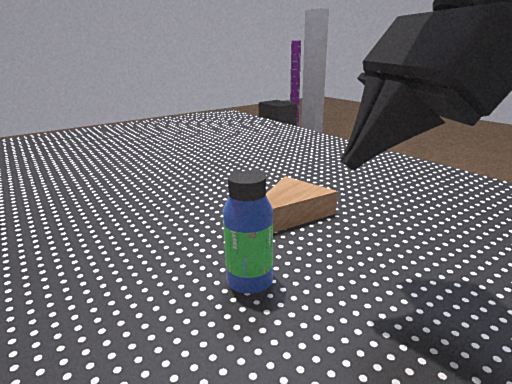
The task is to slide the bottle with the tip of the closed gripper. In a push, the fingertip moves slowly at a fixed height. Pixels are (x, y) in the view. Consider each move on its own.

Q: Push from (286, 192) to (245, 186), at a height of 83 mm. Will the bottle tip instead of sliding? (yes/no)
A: yes

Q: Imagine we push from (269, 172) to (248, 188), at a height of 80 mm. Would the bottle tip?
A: Yes.

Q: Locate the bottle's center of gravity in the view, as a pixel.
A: (248, 235)
